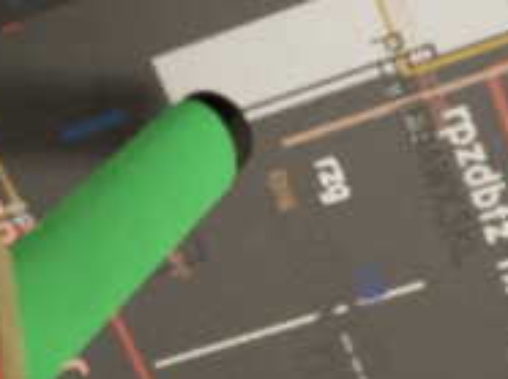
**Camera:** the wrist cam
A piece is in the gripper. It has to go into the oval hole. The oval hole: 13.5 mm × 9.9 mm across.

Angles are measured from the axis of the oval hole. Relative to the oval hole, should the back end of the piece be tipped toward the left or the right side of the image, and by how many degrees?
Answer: Toward the right side, 23 degrees
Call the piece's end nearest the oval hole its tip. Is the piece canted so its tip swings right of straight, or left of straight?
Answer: Right
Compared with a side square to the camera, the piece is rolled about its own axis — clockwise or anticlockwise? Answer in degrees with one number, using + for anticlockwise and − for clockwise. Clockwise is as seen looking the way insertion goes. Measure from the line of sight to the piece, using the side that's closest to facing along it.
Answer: -30
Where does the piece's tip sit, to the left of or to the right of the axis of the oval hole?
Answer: Left
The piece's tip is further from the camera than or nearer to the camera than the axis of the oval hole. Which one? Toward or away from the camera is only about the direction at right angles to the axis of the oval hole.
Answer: Nearer
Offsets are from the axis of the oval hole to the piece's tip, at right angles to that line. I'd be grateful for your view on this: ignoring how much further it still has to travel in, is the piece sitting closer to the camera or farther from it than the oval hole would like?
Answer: closer
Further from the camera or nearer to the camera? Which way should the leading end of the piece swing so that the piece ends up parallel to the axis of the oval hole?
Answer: Nearer
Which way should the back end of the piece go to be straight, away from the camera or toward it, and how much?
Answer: Away from the camera, 13 degrees.
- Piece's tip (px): (197, 147)
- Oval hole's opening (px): (211, 134)
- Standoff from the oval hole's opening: 9 mm
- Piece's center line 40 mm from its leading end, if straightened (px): (231, 354)
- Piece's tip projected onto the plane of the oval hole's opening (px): (192, 112)
